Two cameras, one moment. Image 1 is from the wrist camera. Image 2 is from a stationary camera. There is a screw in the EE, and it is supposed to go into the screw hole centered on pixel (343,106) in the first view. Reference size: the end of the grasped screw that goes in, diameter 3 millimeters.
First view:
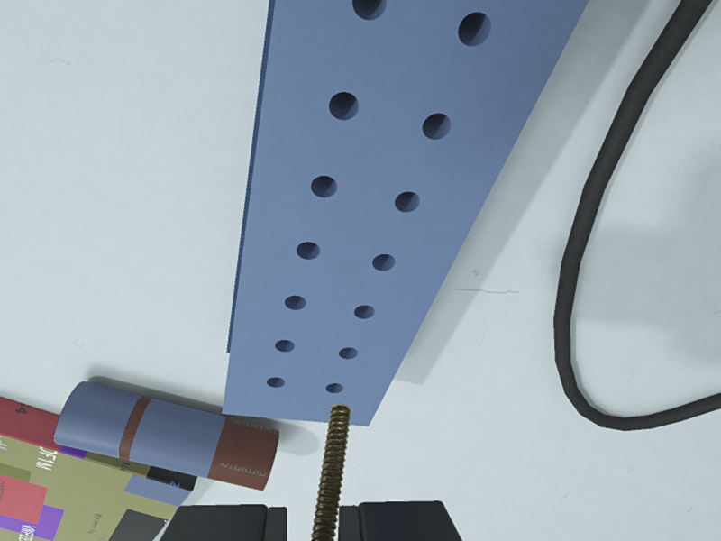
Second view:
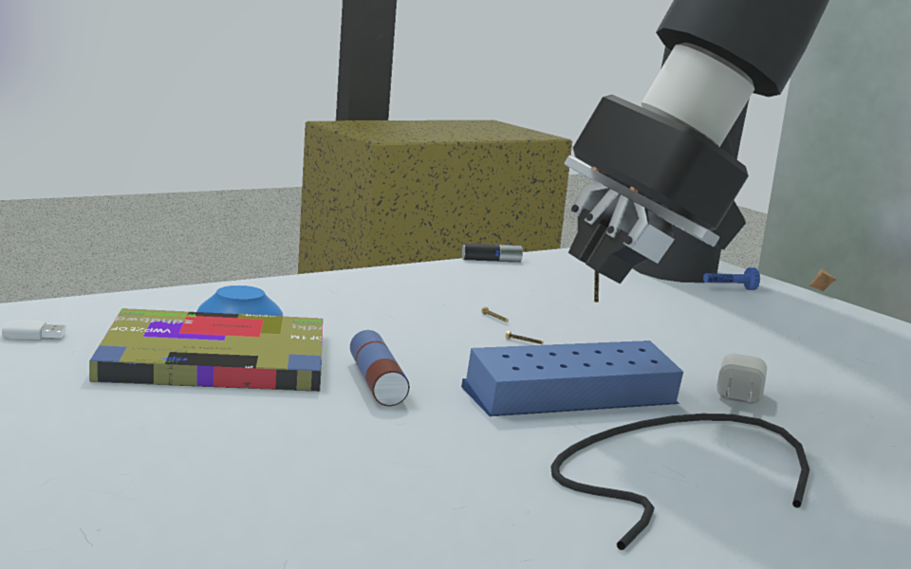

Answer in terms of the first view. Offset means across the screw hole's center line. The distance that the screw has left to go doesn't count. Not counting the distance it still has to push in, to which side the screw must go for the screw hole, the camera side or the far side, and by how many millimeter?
To the camera side, 26 mm.
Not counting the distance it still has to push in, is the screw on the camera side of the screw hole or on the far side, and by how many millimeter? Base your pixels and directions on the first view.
On the far side, 26 mm.
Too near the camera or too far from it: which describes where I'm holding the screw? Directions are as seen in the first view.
Too far from it.
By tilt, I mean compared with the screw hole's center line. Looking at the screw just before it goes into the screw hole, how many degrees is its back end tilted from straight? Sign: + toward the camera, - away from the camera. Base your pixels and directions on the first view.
-5°
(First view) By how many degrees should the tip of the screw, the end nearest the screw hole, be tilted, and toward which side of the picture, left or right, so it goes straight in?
9° to the left
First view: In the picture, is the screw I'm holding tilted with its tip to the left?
No
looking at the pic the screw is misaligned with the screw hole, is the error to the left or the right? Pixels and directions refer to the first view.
to the left
